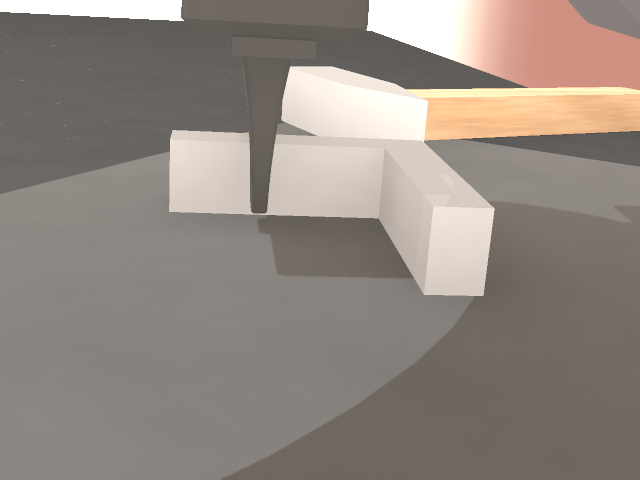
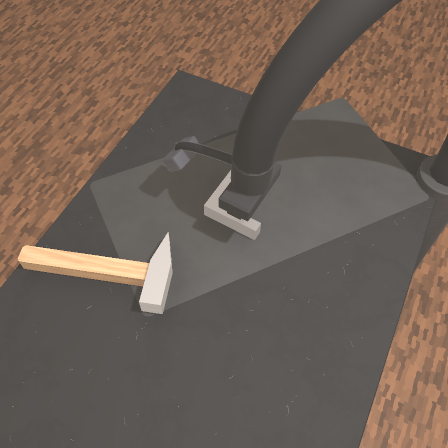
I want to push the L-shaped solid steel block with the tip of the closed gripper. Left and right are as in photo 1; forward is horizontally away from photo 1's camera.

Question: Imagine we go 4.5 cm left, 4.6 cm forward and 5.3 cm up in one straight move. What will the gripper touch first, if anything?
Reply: The L-shaped solid steel block
